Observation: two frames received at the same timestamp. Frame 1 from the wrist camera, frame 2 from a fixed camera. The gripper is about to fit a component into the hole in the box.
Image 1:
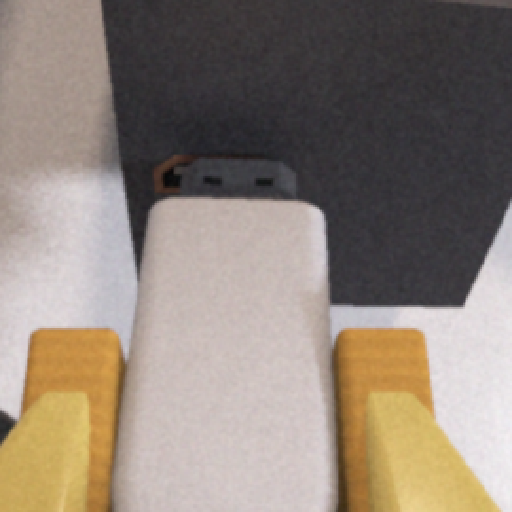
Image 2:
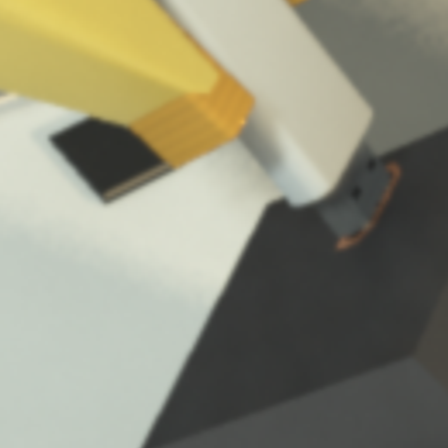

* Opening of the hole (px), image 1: x=217, y=175
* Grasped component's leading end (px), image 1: x=239, y=172
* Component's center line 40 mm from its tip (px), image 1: x=225, y=461
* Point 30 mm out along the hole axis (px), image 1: x=215, y=381
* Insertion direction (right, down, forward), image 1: [0.00, -0.85, 0.52]
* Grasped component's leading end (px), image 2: x=369, y=203
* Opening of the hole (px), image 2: x=372, y=203
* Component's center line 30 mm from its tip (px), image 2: x=248, y=53
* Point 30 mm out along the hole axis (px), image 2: x=236, y=65
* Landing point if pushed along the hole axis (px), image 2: x=377, y=211
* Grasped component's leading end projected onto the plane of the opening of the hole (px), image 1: x=238, y=161

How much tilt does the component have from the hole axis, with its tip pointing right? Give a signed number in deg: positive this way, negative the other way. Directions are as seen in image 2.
-5

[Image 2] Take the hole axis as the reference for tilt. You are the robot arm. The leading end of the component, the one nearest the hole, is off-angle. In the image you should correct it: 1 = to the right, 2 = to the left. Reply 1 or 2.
1

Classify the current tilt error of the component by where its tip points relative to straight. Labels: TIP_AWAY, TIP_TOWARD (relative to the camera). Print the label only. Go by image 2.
TIP_AWAY

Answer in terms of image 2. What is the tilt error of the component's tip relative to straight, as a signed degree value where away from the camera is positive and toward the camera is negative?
+2°

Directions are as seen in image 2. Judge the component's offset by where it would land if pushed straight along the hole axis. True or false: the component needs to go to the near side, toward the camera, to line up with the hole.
False

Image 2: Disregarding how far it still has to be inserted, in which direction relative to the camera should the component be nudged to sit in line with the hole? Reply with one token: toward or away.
away

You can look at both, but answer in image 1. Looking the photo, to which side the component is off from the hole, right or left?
Right

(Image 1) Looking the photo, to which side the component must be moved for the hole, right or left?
Left
